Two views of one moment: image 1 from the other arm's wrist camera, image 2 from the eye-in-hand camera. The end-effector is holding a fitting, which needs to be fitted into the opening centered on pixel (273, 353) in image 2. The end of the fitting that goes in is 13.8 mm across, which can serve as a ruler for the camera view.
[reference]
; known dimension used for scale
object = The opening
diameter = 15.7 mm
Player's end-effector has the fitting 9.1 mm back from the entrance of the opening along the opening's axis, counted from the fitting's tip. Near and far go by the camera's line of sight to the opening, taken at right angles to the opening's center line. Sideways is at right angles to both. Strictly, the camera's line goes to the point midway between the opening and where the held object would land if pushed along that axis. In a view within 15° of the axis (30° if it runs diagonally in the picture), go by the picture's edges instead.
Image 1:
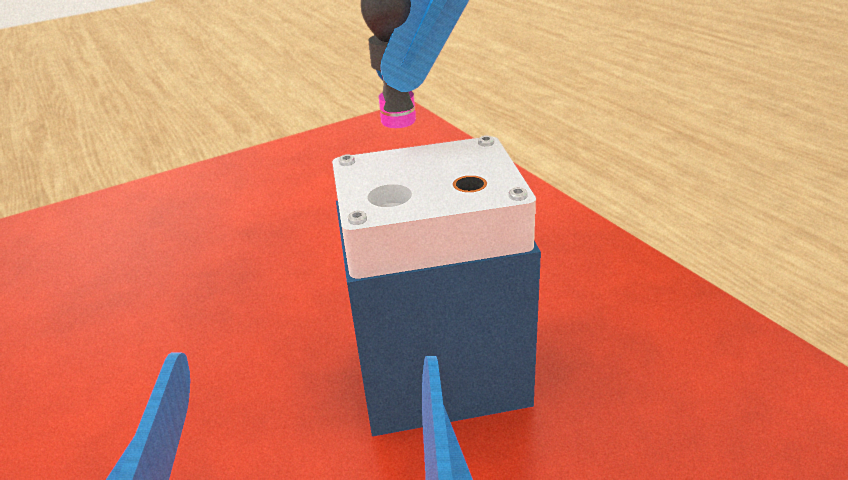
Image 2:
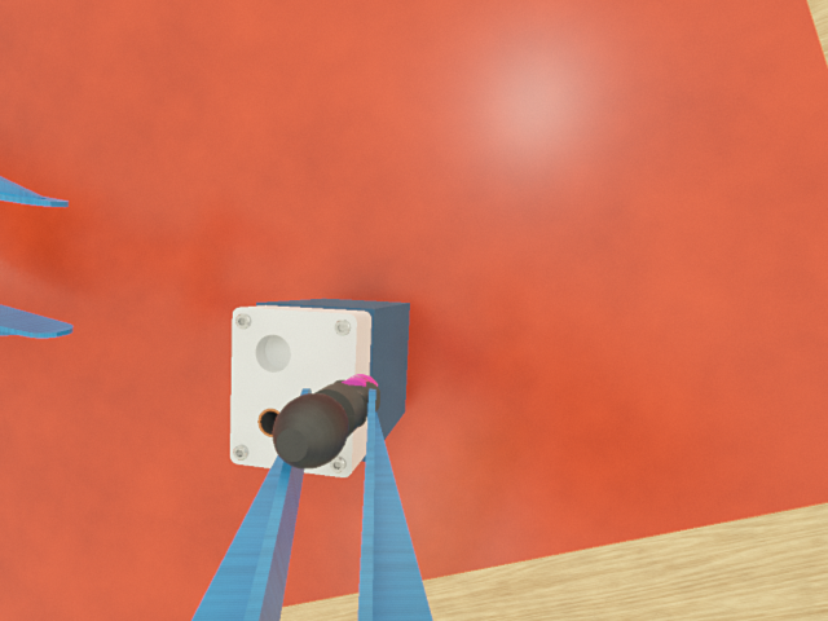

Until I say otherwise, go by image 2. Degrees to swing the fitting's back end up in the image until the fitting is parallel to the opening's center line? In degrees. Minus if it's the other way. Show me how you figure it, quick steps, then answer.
Leading end at (361, 391)
50 mm back along its center line: (303, 436)
If it were straight, that would be at (303, 436)
The difference has a component of 0.0 px up in the image
At about 3.85 px/mm, that's 0.0 / 3.85 = 0.0 mm
Its back end leans asin(0.0 / 50) = 0° that way
Final answer: 0
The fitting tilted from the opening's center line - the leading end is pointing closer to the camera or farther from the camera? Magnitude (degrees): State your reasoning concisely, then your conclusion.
Leading end at (361, 391)
50 mm back along its center line: (303, 436)
If it were straight, that would be at (303, 436)
The difference has a component of 0.0 px closer to the camera
At about 3.52 px/mm, that's 0.0 / 3.52 = 0.0 mm
Its back end leans asin(0.0 / 50) = 0° that way
Final answer: 0 degrees
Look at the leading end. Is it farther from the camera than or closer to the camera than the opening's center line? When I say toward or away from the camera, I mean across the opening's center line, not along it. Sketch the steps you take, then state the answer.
Image 2: leading end at (361, 391), opening at (273, 353)
Image 1: leading end at (398, 121), opening at (389, 195)
Let g be the gap along the axis, d the offset away from image 2's camera, and s the offset downward in image 2
s ≈ 28.0 mm
In image 2 it looks -26.3 mm out along the axis: 0.5 g + 0.86 d - 0.13 s = -26.3
In image 1 it looks 28.8 mm out along the axis: 0.87 g - 0.42 d + 0.27 s = 28.8
Solving: g = 9.1 mm, d = -31.7 mm
Final answer: Closer
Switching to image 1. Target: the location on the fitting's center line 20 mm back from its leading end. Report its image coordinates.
(394, 72)
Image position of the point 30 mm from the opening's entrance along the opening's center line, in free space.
(381, 115)
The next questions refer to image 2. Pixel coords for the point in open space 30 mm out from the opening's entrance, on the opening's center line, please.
(228, 366)
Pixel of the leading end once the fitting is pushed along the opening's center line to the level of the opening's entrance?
(368, 386)
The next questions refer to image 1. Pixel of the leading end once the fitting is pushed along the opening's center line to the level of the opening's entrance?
(400, 142)
